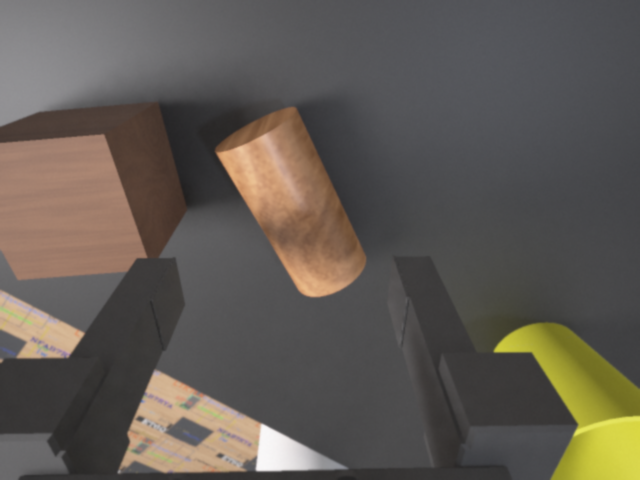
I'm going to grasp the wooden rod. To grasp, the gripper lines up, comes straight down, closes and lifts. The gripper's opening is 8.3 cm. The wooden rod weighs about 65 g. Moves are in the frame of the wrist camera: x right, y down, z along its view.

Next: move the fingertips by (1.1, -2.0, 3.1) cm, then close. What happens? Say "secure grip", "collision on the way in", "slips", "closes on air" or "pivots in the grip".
slips
